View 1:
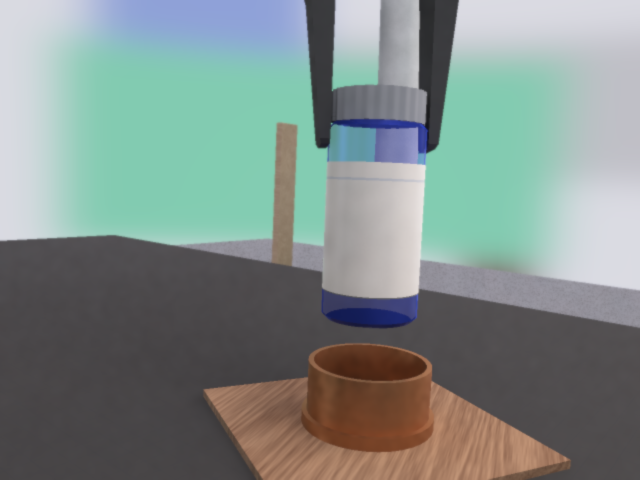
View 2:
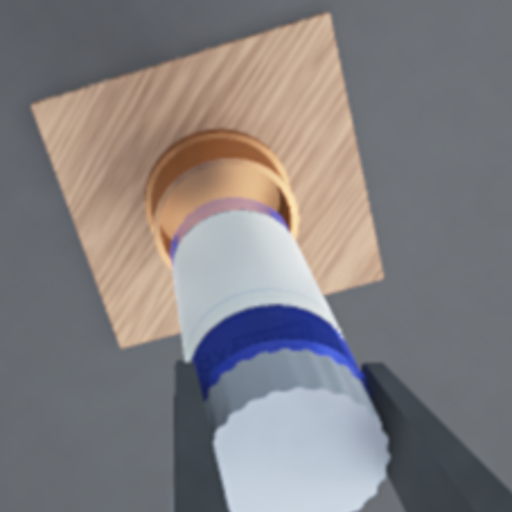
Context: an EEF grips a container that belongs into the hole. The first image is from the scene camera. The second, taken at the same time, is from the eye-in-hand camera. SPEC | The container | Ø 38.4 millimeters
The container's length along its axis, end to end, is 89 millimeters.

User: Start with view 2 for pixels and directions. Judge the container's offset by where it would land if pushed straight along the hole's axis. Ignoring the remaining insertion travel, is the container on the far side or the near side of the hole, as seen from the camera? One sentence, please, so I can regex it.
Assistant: It is on the near side.
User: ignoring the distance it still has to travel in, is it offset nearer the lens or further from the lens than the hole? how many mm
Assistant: nearer the lens, 1 mm
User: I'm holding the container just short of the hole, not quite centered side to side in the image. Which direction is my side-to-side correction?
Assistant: Rightward.
